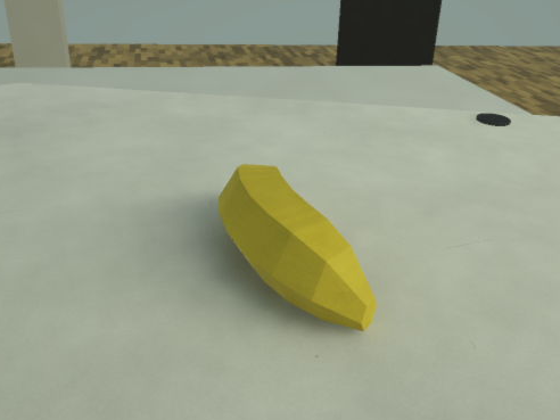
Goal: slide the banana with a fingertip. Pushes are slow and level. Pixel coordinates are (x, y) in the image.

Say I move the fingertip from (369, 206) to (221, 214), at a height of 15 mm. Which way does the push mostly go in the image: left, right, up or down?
left

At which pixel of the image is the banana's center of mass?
(278, 227)

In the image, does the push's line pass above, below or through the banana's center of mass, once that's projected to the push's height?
Above it

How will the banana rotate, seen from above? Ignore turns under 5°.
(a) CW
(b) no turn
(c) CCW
c
